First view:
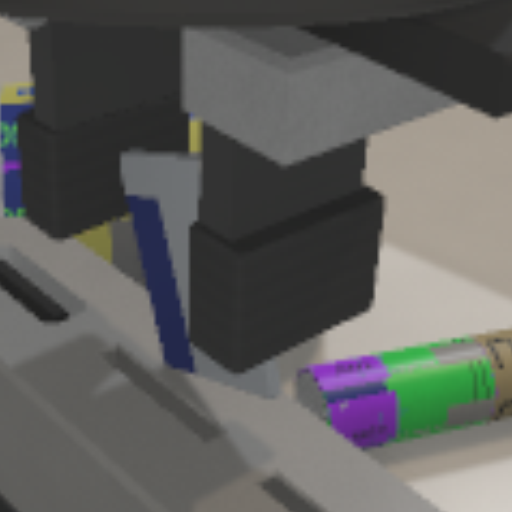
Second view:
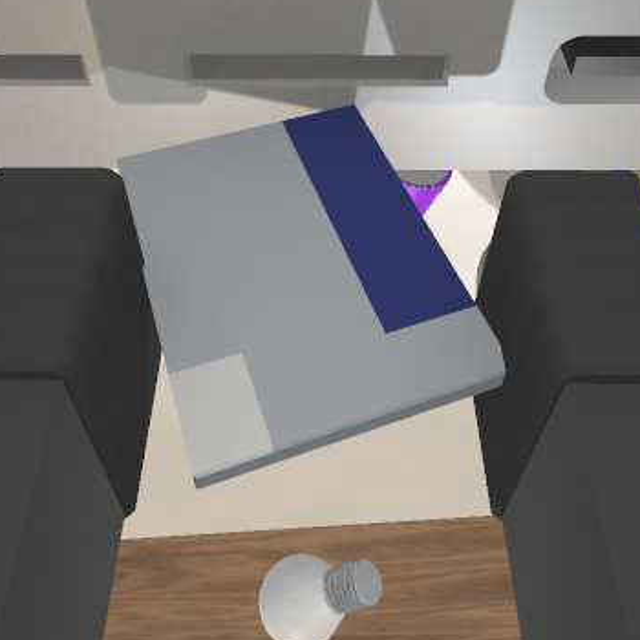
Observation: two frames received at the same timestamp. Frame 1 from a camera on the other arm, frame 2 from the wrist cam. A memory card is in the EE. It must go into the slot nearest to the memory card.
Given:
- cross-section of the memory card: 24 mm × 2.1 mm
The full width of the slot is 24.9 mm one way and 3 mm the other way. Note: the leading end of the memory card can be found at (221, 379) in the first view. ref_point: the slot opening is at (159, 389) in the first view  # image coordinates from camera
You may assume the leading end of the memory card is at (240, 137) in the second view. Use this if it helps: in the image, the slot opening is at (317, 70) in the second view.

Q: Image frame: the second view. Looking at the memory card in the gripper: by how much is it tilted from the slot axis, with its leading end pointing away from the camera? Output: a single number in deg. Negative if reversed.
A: +2
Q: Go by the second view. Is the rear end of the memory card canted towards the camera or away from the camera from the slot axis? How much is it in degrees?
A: towards, 2°
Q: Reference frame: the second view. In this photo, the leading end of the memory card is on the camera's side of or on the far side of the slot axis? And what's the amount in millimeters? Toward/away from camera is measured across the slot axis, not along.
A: far side, 5.6 mm
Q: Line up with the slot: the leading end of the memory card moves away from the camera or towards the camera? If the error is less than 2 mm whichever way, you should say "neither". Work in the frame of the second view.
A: towards
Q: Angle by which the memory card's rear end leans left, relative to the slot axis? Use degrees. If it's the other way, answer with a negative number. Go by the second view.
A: -20
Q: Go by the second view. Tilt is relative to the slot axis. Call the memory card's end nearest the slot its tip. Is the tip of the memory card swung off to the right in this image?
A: No.
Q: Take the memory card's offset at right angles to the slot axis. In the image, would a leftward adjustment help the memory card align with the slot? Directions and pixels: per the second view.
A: No
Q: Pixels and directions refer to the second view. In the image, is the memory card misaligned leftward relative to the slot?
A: Yes
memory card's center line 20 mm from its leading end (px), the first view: (191, 242)
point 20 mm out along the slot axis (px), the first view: (158, 271)
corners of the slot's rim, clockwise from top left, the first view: (100, 352), (116, 344), (223, 430), (206, 439)
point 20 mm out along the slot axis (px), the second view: (316, 227)
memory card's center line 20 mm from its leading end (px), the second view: (306, 295)
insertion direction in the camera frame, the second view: [0.01, -0.71, 0.70]
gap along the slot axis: 4.1 mm
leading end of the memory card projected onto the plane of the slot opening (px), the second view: (243, 109)
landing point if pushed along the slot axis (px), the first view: (220, 402)
